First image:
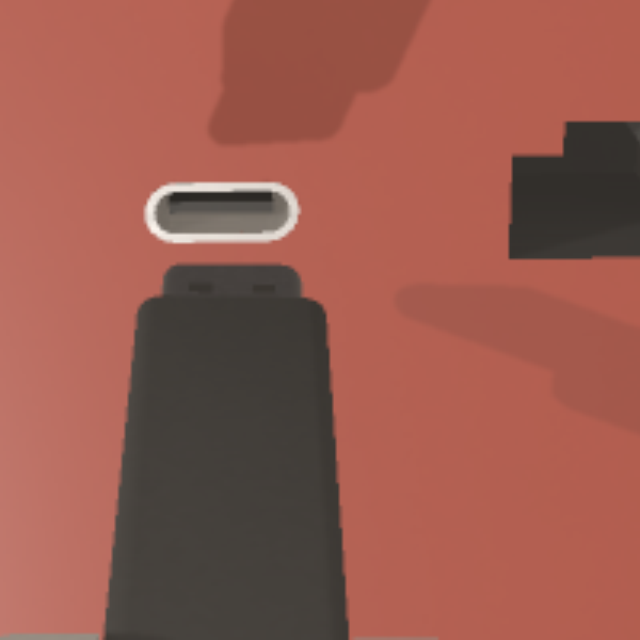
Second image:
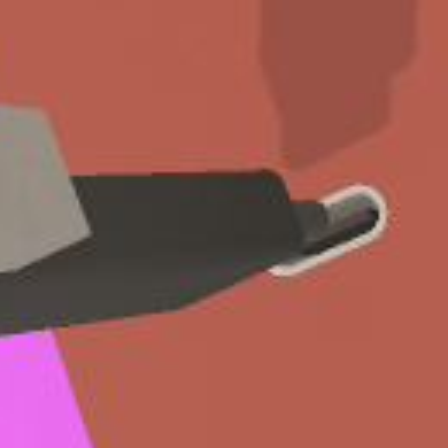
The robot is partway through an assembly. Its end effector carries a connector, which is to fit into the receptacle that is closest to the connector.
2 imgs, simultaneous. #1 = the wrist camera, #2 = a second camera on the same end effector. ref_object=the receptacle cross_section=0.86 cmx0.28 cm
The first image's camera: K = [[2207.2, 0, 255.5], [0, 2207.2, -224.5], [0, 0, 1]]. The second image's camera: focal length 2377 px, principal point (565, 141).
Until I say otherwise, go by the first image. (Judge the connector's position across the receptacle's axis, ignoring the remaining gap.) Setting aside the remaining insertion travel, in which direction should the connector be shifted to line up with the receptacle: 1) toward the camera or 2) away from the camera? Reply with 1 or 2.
1
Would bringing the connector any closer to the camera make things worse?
No
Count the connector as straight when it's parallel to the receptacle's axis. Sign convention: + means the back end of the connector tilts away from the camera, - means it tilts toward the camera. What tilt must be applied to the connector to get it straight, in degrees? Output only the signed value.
-2.4
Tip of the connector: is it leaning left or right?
Right.
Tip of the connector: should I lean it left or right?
Left.
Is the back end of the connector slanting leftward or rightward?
It slants leftward.
